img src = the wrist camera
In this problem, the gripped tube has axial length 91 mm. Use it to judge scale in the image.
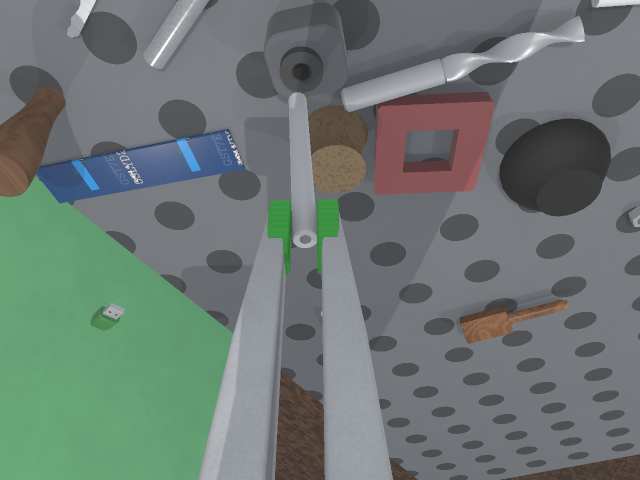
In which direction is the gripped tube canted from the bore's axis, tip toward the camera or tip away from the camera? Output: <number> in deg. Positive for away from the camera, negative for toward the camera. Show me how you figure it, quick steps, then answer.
If it were straight, the gripped tube would be seen about 30° from end-on
It's seen about 27° from end-on
Its tail end leans 30 - 27 = 3° toward the camera, so its tip points away from the camera
Answer: +3
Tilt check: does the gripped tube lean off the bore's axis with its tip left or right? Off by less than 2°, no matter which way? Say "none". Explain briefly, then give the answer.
Tip at (297, 100)
50 mm back along its center line: (301, 164)
If it were straight, that would be at (294, 170)
The difference has a component of 6.2 px right
At about 2.7 px/mm, that's 6.2 / 2.7 = 2.3 mm
Its tail end leans asin(2.3 / 50) = 3° that way, so its tip points left
Answer: Left
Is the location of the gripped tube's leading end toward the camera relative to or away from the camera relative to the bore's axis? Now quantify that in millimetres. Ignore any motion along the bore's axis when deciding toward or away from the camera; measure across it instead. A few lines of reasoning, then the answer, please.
Tip at (297, 100), bore at (301, 72)
Gap along the axis ≈ 10.3 mm
Pushed straight in, it lands at (298, 88)
Its miss has a component of 16.2 px away from the camera
Scale that way ≈ 2.05 px/mm
Offset = 16.2 / 2.05 = 7.9 mm
Answer: Away, 7.9 mm
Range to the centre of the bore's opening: 23.3 cm
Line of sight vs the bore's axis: 27°
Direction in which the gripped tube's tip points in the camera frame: [-0.06, -0.68, 0.73]
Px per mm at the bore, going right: 2.2
